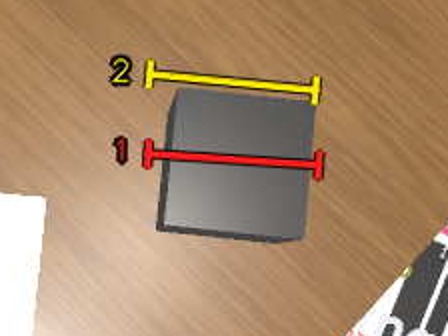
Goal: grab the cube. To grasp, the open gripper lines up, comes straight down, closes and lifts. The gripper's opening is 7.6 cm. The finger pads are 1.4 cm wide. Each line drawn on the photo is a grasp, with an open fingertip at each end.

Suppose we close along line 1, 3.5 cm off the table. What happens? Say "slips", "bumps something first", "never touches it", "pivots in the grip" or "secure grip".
secure grip
